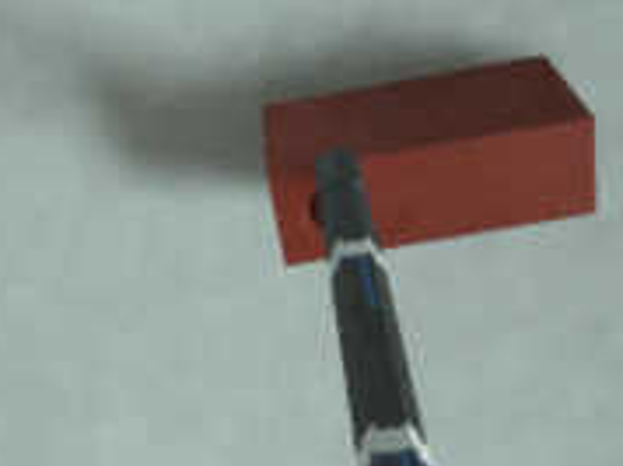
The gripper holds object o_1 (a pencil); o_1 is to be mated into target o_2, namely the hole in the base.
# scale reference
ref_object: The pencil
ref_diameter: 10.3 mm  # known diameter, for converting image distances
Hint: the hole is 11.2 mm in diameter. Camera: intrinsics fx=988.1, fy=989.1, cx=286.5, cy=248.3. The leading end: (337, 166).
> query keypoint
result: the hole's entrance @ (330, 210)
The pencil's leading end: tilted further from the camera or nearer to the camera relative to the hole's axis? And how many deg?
nearer, 1°

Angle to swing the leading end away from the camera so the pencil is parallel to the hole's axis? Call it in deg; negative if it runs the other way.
1

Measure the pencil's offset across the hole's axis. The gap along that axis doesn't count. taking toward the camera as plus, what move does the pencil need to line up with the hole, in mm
-11.7 mm

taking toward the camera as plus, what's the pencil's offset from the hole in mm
+11.7 mm

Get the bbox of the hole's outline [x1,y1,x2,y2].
[306, 188, 355, 232]

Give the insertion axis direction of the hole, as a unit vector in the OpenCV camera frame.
[-0.05, -0.51, 0.86]

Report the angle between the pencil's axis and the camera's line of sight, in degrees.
28°

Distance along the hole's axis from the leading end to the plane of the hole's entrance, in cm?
0.20 cm

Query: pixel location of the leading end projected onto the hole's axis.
(331, 214)

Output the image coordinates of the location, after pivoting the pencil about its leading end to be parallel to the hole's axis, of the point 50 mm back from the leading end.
(362, 290)

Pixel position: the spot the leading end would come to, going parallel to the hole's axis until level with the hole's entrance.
(336, 162)
